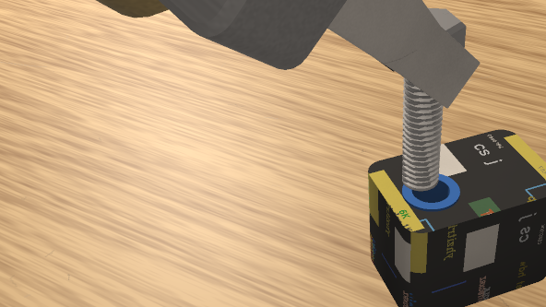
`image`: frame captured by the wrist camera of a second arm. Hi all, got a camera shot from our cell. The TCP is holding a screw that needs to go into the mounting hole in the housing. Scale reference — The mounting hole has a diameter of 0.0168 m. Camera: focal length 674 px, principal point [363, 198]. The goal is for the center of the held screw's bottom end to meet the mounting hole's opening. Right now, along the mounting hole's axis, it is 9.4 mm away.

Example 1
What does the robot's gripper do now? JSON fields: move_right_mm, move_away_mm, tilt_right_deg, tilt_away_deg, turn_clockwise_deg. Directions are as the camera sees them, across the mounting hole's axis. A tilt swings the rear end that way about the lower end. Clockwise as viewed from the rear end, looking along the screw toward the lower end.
{"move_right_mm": 4.8, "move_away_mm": 5.3, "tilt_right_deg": 0, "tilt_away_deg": -2, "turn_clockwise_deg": 0}
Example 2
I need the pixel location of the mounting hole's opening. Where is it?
[430, 190]
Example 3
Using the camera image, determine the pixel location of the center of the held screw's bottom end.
[420, 180]
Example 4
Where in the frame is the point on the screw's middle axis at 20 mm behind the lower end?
[421, 141]
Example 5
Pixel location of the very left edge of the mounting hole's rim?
[411, 189]
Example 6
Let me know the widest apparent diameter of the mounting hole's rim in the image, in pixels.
38
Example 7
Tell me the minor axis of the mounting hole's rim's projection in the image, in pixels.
24
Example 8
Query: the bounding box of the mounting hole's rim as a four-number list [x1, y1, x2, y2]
[411, 178, 450, 202]
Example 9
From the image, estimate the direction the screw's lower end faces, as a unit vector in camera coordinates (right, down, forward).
[0.02, 0.79, 0.61]
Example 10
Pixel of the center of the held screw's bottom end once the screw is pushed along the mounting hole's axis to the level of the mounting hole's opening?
[419, 197]
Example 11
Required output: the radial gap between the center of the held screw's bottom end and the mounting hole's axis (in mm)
7.1
